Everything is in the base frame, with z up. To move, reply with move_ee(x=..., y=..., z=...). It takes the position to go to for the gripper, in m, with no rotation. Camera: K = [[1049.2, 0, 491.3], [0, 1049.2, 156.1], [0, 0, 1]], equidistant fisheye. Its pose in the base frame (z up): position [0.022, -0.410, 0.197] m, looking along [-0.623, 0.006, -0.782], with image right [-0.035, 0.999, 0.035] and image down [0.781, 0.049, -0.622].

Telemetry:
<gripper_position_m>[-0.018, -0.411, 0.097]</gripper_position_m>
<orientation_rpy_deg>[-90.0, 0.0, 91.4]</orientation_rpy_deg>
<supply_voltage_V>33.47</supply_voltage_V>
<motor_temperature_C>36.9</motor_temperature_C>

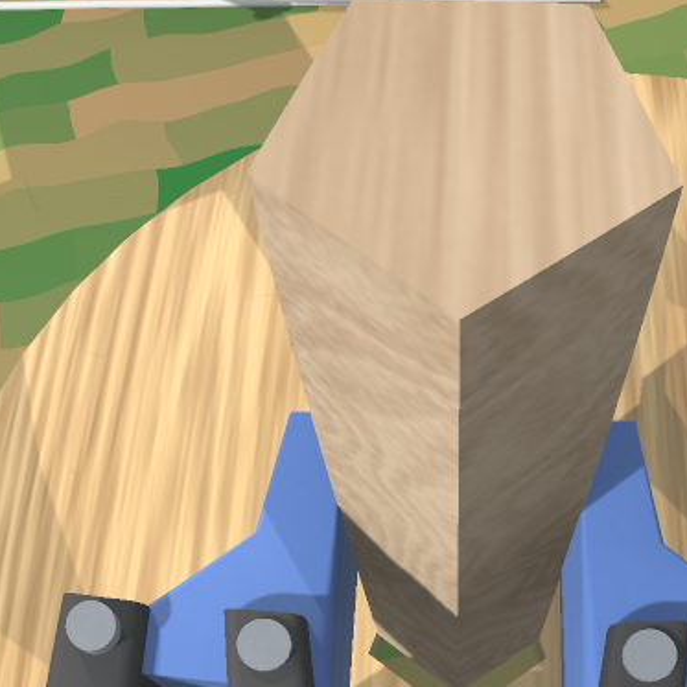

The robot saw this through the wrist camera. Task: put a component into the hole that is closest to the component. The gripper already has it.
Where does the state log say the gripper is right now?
[-0.018, -0.411, 0.097]
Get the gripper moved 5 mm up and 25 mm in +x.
move_ee(x=0.007, y=-0.411, z=0.102)
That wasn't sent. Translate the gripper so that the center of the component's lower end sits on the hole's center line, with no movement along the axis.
move_ee(x=-0.018, y=-0.411, z=0.097)
